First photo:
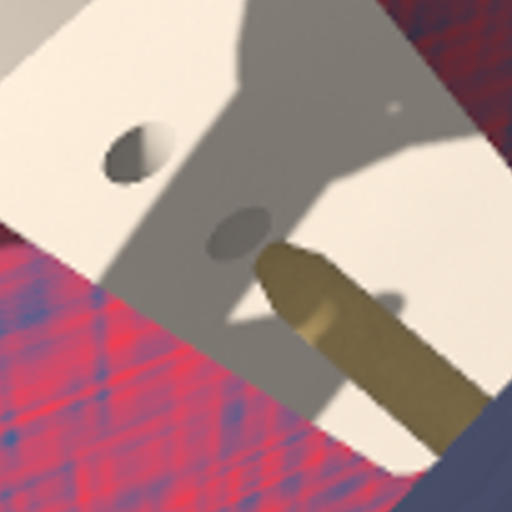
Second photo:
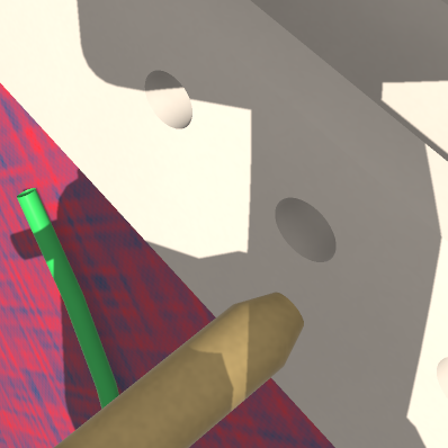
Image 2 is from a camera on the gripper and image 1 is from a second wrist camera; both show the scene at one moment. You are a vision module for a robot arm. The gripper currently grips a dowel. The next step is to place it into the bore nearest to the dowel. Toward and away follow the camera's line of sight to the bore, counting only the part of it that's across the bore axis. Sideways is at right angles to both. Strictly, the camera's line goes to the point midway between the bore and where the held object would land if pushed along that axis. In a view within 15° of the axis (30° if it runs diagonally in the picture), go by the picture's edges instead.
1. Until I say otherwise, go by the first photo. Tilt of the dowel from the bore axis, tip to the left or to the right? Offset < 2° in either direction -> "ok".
left
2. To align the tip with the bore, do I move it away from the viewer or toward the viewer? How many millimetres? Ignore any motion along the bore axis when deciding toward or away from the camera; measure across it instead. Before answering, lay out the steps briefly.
The first photo: tip at [270, 258], bore at [239, 234]
The second photo: tip at [287, 310], bore at [304, 230]
Let g be the gap along the axis, d the offset away from the first photo's camera, and s the offset to the right in the first photo
s ≈ 1.0 mm
In the first photo it looks 3.2 mm out along the axis: 0.84 g + 0.55 d = 3.2
In the second photo it looks 4.4 mm across the axis (down is positive): -1.0 d + 0.02 s = 4.4
Solving: g = 6.7 mm, d = -4.4 mm
Final answer: away, 4.4 mm
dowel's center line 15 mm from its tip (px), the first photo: [387, 361]
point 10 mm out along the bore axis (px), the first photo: [294, 312]
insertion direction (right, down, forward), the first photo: [-0.58, -0.67, 0.45]
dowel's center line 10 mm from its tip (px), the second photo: [206, 377]
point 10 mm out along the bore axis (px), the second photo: [236, 284]
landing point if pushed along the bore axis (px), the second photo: [332, 272]
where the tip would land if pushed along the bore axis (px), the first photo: [233, 205]
